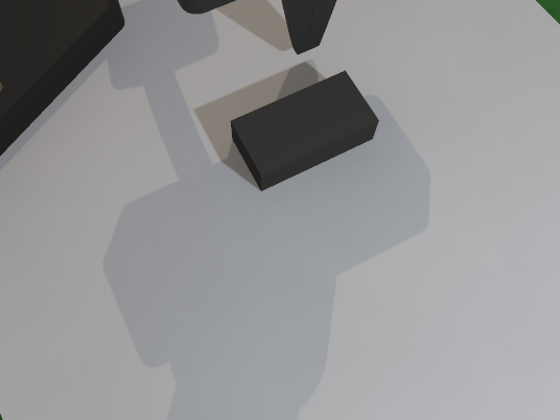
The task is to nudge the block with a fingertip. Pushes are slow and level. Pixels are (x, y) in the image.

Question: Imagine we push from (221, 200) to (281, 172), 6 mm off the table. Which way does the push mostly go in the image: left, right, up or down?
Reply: right

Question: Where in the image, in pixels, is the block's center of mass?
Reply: (303, 130)

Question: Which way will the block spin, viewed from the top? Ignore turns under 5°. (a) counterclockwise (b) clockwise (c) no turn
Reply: a
